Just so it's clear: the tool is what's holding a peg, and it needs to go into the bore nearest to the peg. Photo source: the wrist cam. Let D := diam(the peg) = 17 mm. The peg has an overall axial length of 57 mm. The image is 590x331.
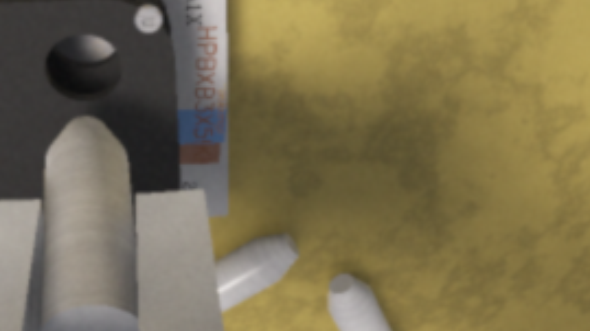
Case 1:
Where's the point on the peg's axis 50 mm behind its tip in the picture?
(92, 307)

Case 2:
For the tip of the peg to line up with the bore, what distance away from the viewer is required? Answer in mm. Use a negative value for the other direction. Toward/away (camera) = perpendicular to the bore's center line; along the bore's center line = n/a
-10

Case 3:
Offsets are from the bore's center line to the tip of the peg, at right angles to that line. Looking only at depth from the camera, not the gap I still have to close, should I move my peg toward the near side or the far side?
Toward the near side.

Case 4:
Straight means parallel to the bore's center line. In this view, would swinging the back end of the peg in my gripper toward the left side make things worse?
No

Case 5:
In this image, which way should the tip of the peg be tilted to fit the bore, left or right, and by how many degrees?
Right, 3 degrees

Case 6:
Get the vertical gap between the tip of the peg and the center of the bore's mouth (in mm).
11 mm

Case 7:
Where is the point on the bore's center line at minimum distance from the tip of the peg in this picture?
(81, 95)

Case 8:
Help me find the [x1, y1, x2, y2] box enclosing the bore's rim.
[44, 34, 121, 101]

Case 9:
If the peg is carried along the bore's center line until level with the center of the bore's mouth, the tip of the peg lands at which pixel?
(87, 105)

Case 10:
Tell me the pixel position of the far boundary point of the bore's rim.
(81, 101)

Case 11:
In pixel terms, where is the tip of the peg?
(85, 132)

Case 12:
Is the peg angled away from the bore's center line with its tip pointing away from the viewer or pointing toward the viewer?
toward

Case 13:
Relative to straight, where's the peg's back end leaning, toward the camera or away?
It's leaning away from the camera.
